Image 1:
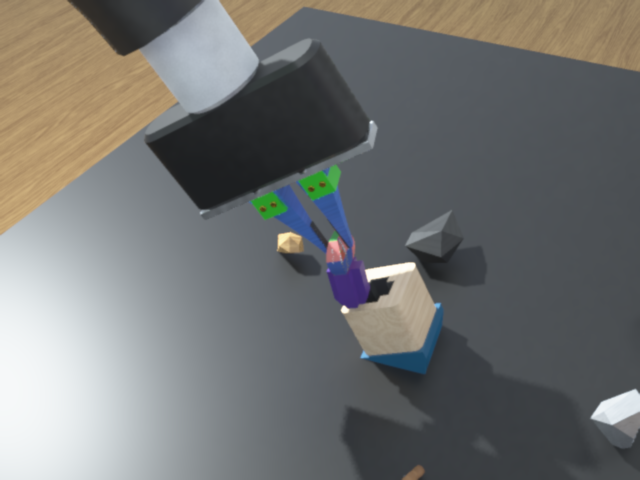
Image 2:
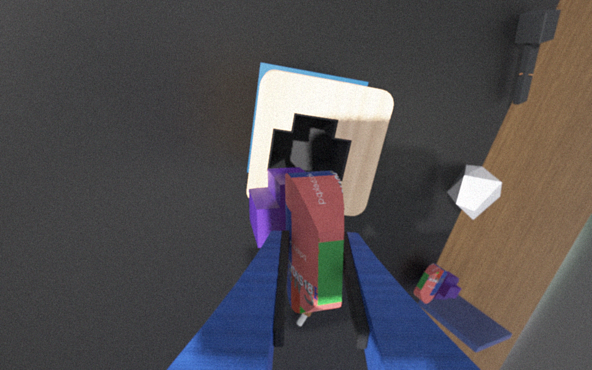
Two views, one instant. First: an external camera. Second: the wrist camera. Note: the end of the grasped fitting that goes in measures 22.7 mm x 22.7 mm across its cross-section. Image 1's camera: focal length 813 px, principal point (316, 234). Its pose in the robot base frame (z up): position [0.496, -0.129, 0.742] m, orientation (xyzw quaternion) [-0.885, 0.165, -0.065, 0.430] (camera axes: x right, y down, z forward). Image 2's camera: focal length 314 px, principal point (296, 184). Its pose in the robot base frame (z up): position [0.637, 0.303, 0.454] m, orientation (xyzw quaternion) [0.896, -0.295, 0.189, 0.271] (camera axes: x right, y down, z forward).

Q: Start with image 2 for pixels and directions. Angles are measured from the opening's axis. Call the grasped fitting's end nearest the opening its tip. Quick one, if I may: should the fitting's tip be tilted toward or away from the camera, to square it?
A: Toward
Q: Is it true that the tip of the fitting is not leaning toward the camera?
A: Yes
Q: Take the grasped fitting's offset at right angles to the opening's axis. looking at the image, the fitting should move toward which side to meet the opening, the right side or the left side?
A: the right side
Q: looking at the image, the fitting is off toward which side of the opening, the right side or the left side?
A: the left side
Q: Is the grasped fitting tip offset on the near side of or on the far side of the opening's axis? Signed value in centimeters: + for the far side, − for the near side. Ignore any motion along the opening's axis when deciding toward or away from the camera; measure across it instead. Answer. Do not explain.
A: 1.09
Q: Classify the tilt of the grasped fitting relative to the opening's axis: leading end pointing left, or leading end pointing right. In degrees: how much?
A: Left, 11°
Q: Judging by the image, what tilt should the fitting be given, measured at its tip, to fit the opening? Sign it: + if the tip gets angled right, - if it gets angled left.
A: 11°
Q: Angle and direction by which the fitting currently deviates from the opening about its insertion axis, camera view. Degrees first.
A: 9° counterclockwise
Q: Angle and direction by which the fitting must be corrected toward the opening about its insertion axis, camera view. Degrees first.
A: 9° clockwise
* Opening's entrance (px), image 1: (374, 290)
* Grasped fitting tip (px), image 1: (354, 302)
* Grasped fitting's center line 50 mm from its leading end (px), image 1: (336, 236)
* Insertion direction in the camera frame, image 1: [0.43, 0.79, 0.43]
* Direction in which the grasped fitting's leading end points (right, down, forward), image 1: [0.26, 0.88, 0.40]
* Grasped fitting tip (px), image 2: (279, 195)
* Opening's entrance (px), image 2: (309, 155)
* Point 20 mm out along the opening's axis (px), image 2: (317, 174)
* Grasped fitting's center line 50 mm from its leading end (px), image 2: (328, 264)
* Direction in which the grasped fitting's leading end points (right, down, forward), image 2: [-0.24, -0.24, 0.94]
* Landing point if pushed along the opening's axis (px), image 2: (279, 192)
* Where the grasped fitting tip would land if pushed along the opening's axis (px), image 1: (357, 306)
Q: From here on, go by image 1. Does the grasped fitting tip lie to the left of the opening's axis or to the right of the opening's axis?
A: Left
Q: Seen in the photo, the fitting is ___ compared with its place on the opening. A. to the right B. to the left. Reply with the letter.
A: B
